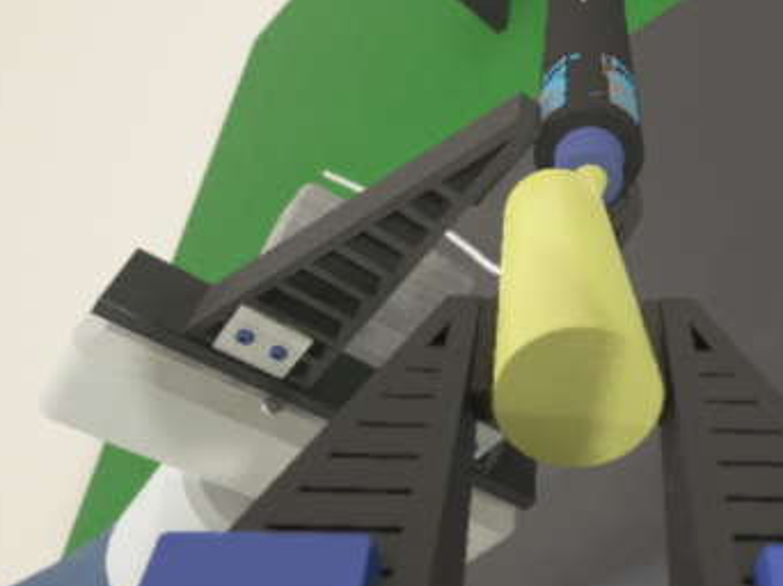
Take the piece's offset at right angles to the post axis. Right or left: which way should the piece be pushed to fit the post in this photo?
It should be pushed to the right.
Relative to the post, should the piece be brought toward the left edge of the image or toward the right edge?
It should be brought toward the right edge.
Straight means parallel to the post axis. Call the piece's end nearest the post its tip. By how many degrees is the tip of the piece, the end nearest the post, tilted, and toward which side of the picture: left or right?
4° to the left
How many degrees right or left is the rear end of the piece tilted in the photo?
4° right.
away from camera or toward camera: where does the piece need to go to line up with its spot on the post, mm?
toward camera, 3 mm
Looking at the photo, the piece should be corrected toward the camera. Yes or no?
Yes
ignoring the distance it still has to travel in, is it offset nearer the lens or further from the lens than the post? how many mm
further from the lens, 3 mm
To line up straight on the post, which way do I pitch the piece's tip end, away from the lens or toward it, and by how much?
Toward the lens, 16°
